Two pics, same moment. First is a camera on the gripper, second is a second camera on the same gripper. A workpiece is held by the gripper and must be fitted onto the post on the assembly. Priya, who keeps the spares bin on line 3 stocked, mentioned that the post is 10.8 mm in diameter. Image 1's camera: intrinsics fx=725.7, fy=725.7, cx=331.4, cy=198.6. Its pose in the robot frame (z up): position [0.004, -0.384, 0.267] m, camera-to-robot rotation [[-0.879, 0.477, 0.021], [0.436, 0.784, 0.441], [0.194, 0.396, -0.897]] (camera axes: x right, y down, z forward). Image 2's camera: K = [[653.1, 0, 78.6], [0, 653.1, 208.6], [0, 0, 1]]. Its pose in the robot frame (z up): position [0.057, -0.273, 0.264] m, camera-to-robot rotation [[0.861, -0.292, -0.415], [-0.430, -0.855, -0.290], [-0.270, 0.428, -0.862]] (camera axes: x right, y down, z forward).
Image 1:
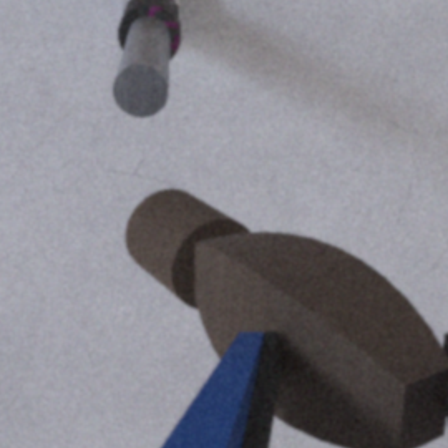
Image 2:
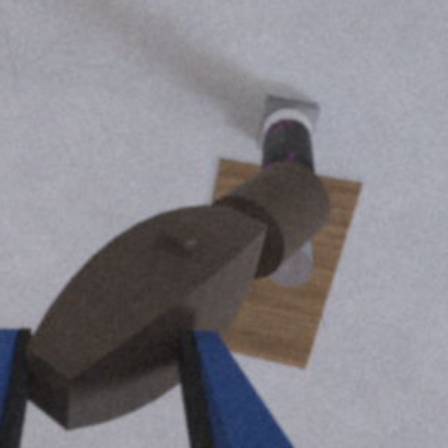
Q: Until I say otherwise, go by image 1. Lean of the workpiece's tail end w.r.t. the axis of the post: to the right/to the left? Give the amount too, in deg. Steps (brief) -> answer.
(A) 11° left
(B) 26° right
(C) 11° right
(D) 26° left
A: Leading end at (166, 230)
50 mm back along its center line: (318, 336)
If it were straight, that would be at (162, 390)
The difference has a component of 154.3 px to the right
At about 7.09 px/mm, that's 154.3 / 7.09 = 21.8 mm
Its tail end leans asin(21.8 / 50) = 26° that way, so its leading end points to the left
=> B

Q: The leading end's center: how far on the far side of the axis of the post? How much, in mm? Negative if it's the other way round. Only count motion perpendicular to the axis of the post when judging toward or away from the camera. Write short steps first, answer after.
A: Image 1: leading end at (166, 230), post at (140, 91)
Image 2: leading end at (290, 200), post at (288, 267)
Let g be the gap along the axis, d the offset away from image 1's camera, and s the offset to the right in image 1
s ≈ 6.9 mm
In image 1 it looks 25.8 mm out along the axis: 0.27 g + 0.96 d - 0.08 s = 25.8
In image 2 it looks -13.9 mm out along the axis: 0.5 g - 0.82 d - 0.26 s = -13.9
Solving: g = 14.2 mm, d = 23.4 mm
=> 23.4

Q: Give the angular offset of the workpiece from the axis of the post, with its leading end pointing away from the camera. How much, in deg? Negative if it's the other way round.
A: 7
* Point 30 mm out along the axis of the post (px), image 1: (133, 139)
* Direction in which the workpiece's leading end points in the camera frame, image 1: [-0.61, -0.28, 0.74]
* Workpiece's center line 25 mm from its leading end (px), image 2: (227, 249)
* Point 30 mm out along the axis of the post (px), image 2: (289, 342)
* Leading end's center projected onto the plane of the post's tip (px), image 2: (290, 173)
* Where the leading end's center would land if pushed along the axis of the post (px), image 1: (166, 201)

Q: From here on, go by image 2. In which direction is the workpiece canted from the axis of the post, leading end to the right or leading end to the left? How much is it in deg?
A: 27° right

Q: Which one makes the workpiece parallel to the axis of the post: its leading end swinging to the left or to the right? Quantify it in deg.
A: 27° left
